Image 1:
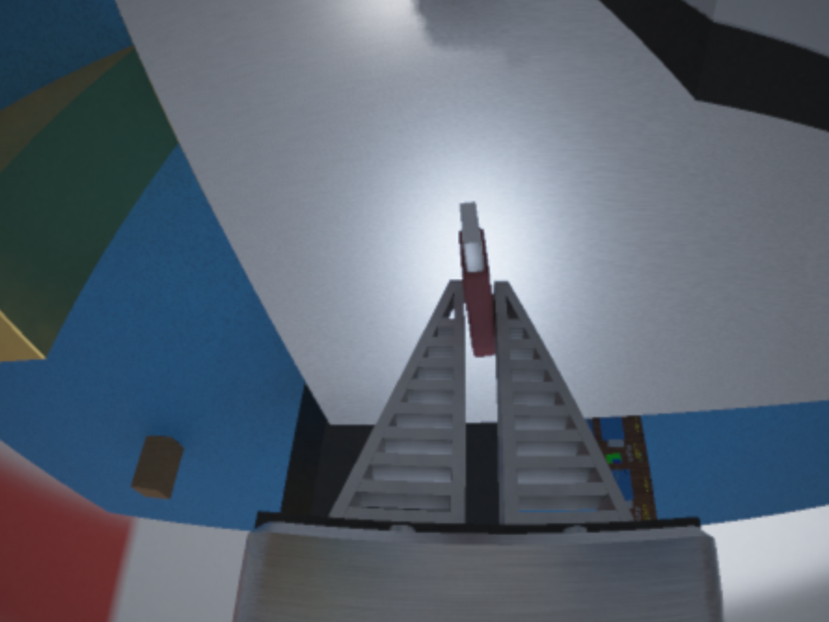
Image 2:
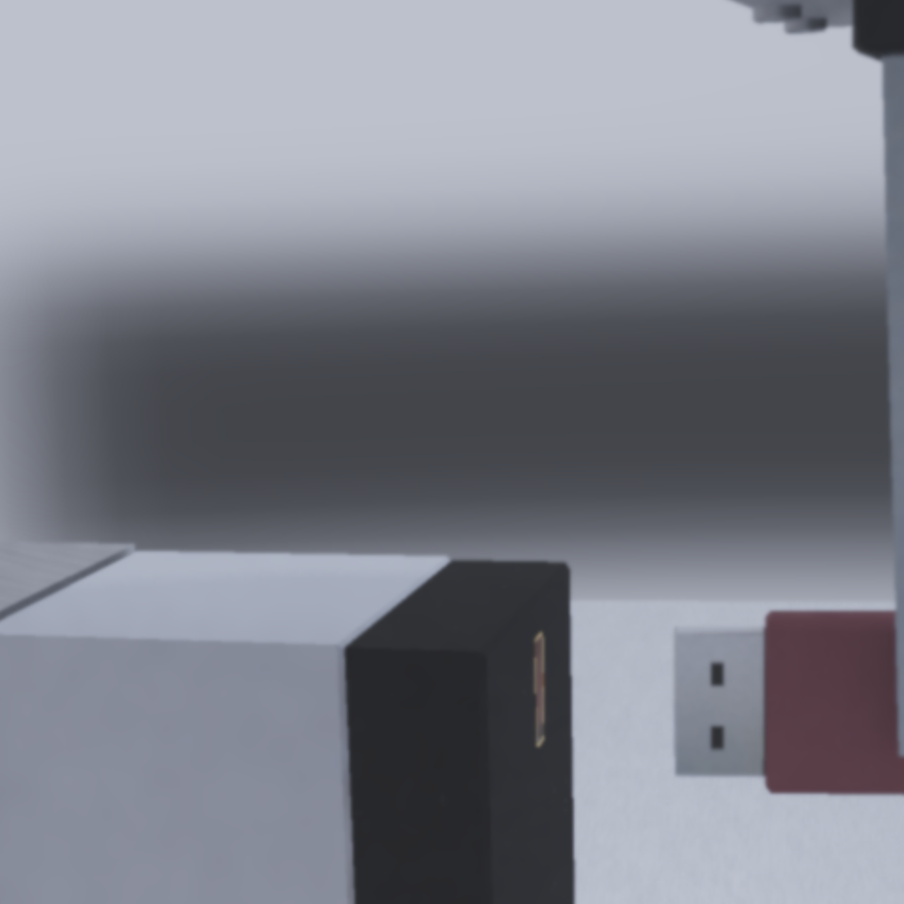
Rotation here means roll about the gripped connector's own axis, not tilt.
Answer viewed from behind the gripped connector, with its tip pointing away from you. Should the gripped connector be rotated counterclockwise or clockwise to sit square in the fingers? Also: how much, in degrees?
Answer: Counterclockwise, 2.6 deg
